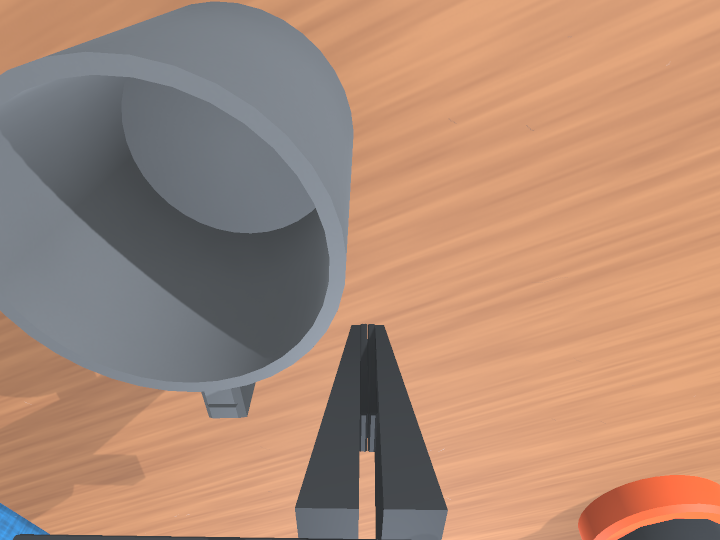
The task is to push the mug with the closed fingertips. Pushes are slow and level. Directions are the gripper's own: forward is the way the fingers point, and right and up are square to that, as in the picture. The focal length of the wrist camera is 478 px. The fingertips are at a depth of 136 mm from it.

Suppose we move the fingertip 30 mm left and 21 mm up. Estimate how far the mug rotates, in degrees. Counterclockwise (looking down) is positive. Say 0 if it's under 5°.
0

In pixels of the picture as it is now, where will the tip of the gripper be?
(253, 282)
